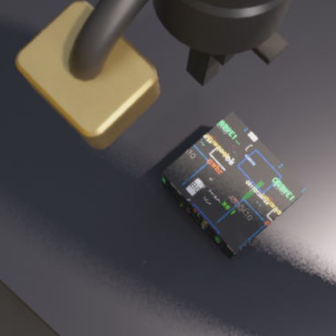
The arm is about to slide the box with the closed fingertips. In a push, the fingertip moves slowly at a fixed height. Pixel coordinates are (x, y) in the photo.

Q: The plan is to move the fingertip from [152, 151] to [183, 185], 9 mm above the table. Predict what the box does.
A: It slides, and turns counterclockwise by about 10° (seen from above).
